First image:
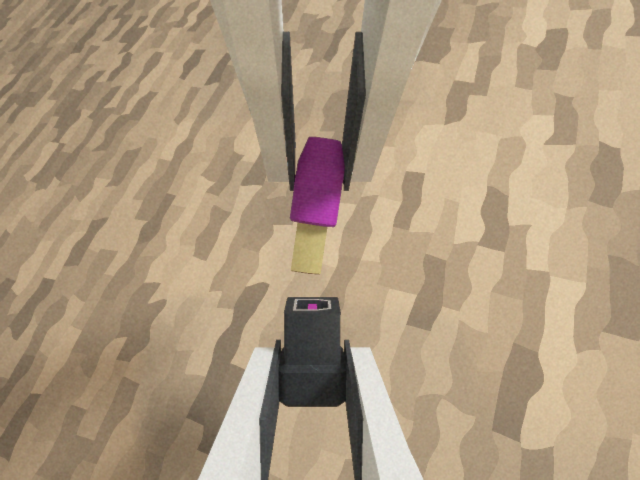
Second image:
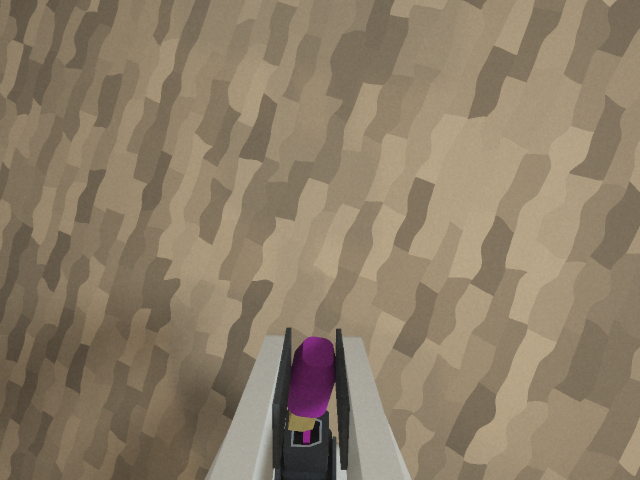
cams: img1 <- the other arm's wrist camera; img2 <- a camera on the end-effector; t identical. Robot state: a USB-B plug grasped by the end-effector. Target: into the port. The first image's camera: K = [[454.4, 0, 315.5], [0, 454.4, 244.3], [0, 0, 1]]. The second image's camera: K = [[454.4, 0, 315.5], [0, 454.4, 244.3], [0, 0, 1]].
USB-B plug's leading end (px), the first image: (305, 270)
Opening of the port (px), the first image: (312, 304)
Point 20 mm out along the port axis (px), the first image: (312, 226)
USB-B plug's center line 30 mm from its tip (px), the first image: (323, 150)
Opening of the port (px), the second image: (306, 431)
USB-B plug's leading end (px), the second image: (301, 419)
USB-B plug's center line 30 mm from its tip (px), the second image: (316, 357)
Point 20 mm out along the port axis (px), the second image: (306, 398)
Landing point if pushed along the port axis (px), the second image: (301, 433)
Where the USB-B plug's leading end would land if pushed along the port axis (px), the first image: (306, 305)
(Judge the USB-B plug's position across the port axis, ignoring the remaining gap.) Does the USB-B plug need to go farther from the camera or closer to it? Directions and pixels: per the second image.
Farther from the camera, by 0.6 mm.
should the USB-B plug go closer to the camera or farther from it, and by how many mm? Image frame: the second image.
farther from the camera, 0.6 mm
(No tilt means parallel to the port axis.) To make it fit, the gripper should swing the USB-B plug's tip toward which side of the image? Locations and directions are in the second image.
Right
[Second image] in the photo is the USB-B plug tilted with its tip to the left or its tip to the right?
left
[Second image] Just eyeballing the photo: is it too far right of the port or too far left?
It's too far left.
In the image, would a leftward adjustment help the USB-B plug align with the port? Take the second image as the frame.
No
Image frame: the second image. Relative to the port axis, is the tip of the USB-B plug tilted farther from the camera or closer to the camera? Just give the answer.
Closer
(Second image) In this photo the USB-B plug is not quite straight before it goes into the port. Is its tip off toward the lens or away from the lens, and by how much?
Toward the lens, 3°
